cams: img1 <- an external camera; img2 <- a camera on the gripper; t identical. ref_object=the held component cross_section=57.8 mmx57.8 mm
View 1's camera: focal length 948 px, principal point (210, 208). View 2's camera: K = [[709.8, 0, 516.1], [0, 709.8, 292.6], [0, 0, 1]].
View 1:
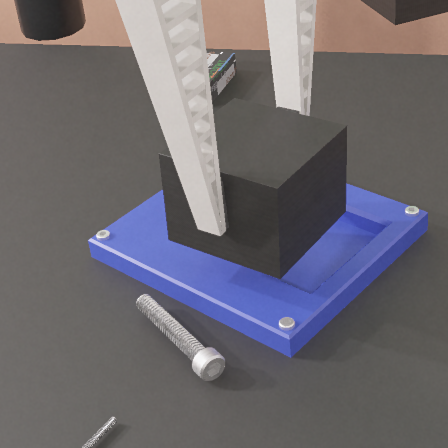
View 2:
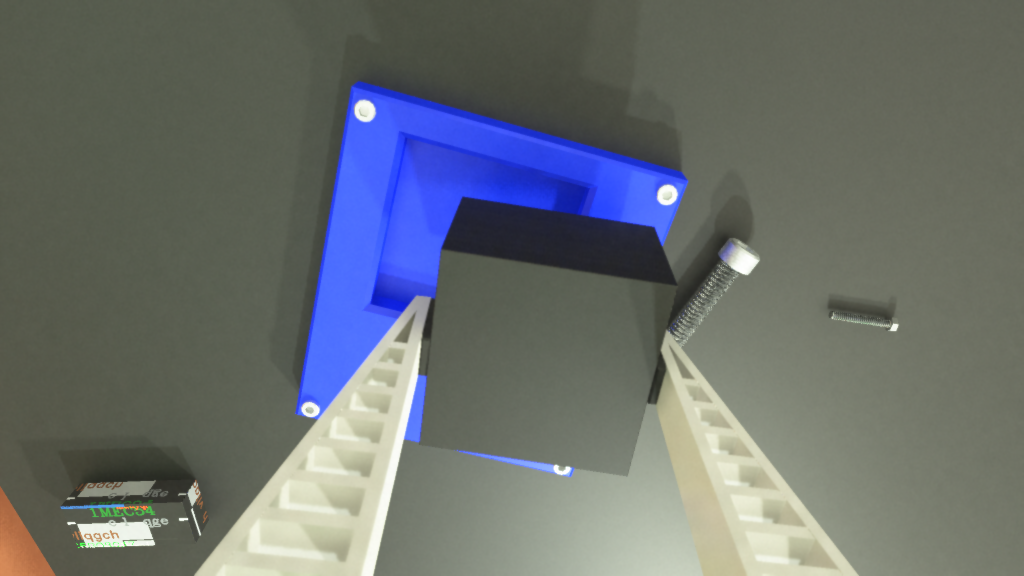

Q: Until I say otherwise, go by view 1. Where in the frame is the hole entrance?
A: (296, 233)
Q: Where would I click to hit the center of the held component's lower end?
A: (258, 226)
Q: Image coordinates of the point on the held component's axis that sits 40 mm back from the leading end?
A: (254, 148)
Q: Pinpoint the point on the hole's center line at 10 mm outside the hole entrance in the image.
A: (295, 216)
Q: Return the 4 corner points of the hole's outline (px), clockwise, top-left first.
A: (207, 244), (285, 184), (386, 222), (310, 290)
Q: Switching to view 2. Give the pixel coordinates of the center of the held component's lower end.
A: (542, 298)
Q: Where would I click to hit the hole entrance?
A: (475, 250)
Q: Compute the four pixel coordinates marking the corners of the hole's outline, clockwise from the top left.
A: (404, 138), (590, 190), (537, 348), (368, 306)
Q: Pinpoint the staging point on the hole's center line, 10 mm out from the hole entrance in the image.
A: (473, 262)
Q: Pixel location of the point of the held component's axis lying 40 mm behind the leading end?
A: (540, 362)
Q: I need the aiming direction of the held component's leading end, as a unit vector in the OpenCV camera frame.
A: [0.05, -0.41, 0.91]
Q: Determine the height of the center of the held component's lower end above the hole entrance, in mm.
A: 17.8 mm
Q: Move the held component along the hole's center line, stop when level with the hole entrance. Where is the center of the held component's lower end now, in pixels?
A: (541, 275)
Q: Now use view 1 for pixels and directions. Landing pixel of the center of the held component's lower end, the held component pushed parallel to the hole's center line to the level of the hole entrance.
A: (261, 257)
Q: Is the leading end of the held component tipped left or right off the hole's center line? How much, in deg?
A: Left, 2°
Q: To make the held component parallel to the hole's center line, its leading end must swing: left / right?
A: Right
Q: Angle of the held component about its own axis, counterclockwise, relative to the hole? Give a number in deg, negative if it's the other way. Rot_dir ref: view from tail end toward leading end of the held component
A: 7
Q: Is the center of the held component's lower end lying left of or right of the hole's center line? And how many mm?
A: Left, 17.4 mm
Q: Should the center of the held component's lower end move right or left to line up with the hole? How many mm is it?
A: Right, 17.4 mm
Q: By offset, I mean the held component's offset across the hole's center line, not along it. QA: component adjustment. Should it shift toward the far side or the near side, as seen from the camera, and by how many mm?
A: Far side, 16.3 mm
